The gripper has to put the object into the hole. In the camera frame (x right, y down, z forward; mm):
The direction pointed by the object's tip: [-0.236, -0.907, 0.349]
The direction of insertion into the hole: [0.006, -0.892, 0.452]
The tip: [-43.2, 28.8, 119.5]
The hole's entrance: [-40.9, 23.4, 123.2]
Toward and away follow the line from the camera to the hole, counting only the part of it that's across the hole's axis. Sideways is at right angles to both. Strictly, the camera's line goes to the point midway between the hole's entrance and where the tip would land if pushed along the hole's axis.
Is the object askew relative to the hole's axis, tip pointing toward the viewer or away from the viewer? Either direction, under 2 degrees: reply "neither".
neither
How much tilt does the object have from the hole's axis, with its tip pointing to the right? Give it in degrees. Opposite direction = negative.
-15.1
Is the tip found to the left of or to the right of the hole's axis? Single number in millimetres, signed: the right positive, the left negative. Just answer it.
-2
